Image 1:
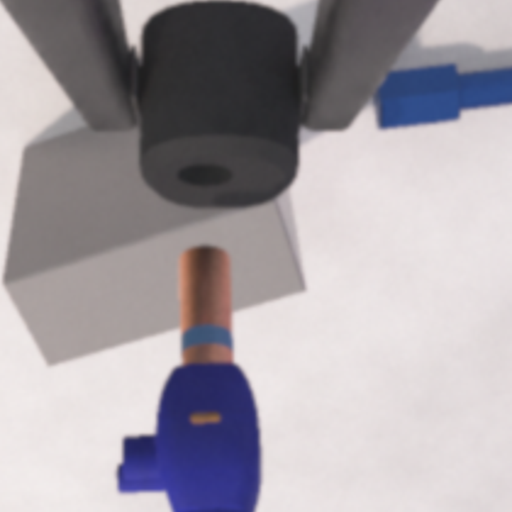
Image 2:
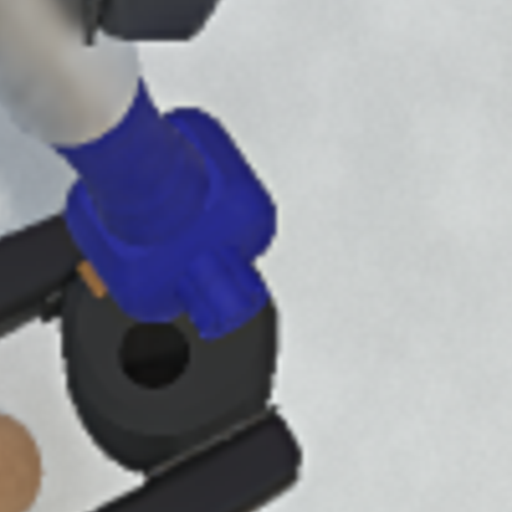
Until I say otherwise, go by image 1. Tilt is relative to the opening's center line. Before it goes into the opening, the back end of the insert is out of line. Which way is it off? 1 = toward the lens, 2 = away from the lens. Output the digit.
1

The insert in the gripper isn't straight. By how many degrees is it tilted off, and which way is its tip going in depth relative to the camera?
11°, tip away from the camera

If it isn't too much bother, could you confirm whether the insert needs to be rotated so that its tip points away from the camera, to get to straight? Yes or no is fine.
No

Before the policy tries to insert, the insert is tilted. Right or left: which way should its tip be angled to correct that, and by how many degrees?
Right, 2 degrees

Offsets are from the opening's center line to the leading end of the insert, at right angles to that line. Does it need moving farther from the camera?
No.
